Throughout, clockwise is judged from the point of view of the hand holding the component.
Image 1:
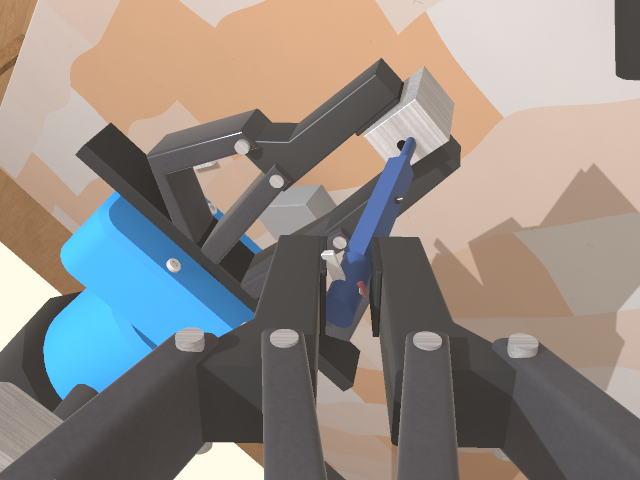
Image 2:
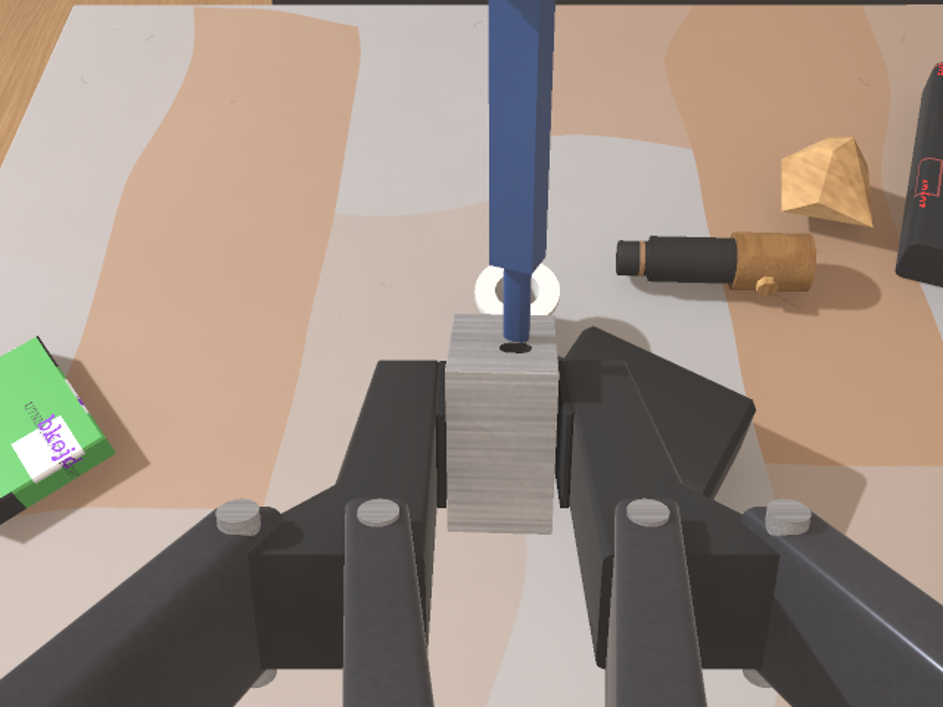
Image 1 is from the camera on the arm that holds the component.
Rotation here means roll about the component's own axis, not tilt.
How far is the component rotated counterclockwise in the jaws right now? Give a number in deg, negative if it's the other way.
22.4
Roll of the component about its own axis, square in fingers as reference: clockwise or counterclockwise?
counterclockwise
